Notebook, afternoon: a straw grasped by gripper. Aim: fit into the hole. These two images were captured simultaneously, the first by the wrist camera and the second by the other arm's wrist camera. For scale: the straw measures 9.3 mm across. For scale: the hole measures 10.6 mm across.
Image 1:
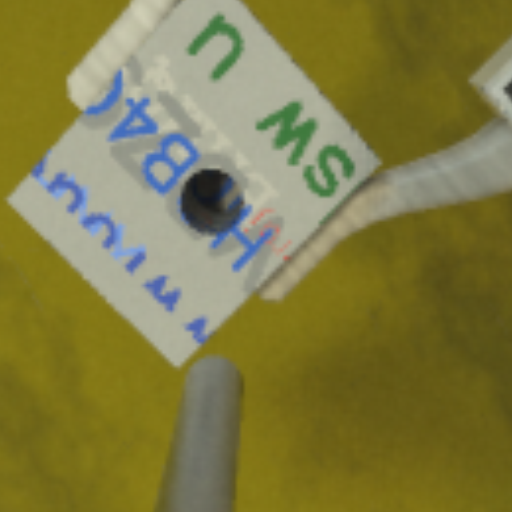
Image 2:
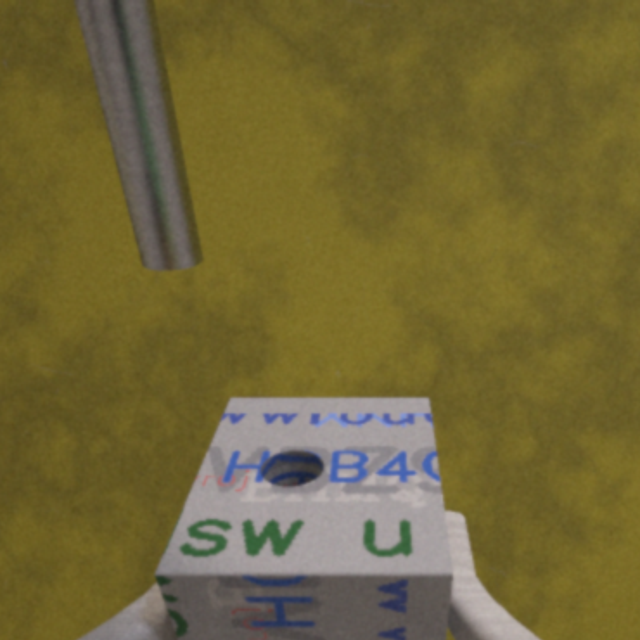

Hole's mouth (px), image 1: (211, 202)
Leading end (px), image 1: (214, 385)
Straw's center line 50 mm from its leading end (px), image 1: (197, 490)
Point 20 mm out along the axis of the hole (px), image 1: (206, 218)
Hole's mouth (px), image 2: (292, 467)
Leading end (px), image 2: (173, 261)
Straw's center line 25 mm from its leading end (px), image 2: (126, 53)
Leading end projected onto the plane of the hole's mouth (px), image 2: (208, 419)
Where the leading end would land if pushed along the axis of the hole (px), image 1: (220, 345)

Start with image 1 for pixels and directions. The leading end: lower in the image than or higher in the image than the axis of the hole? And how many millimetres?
Lower, 24 mm
